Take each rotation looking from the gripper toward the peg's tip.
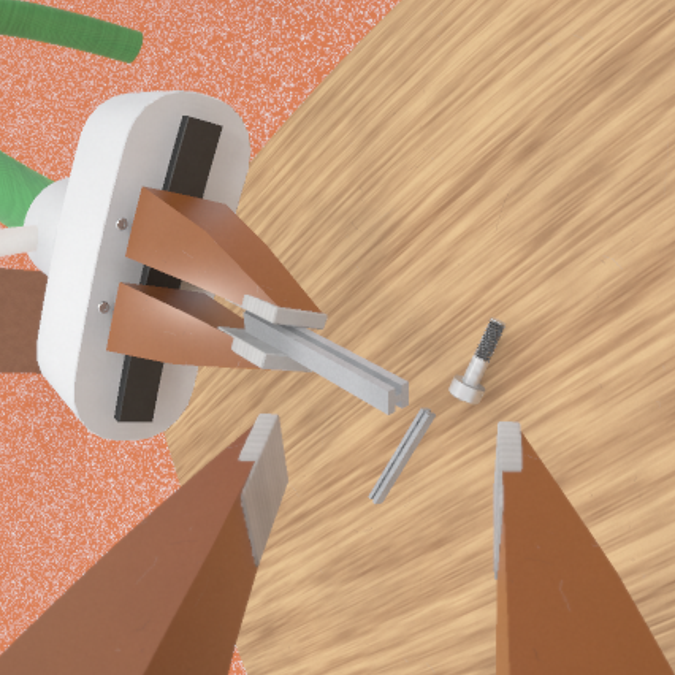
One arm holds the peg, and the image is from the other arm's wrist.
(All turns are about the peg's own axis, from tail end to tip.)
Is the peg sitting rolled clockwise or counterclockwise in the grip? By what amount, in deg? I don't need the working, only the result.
Clockwise, 25°
